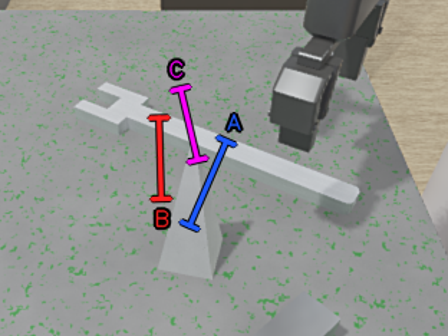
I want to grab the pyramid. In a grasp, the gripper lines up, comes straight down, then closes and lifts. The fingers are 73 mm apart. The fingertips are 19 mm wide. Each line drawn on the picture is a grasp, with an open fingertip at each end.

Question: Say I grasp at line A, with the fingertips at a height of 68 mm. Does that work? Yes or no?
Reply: Yes
